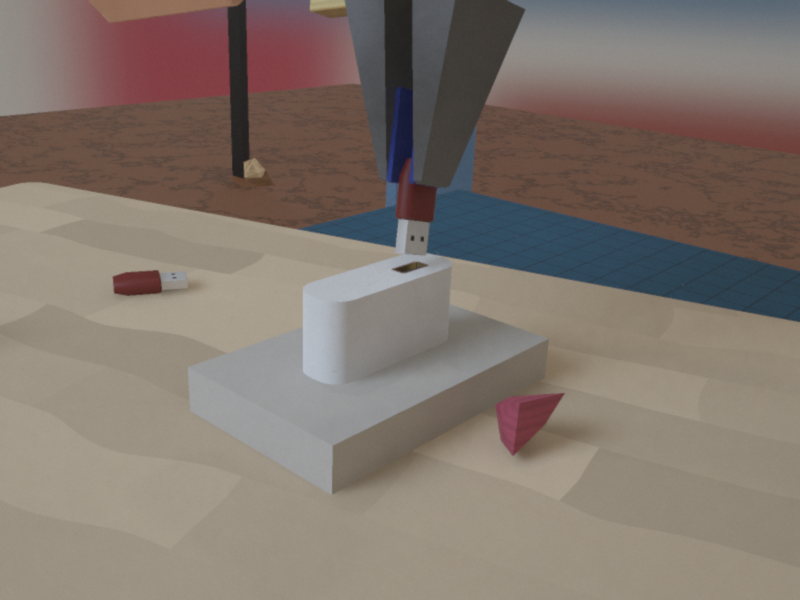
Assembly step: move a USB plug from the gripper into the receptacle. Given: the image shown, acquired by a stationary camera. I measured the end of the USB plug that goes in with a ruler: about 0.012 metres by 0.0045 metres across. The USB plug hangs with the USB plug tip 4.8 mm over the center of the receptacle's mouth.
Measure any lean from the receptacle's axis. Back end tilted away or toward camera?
away
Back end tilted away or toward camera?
away
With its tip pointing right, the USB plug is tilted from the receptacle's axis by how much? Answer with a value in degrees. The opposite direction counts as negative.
-3
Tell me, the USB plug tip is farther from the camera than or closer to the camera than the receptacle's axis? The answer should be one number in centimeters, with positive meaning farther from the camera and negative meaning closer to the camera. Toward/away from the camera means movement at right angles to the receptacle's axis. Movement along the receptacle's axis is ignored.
0.00
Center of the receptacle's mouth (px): (410, 267)
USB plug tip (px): (410, 254)
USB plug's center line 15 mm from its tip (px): (415, 211)
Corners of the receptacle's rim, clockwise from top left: (393, 269), (416, 262), (426, 265), (403, 272)
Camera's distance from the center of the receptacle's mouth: 30.3 cm
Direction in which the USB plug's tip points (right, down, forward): [-0.10, 0.99, 0.08]
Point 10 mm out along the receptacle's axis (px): (411, 240)
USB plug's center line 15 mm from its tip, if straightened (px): (412, 212)
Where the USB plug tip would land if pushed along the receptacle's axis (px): (410, 267)
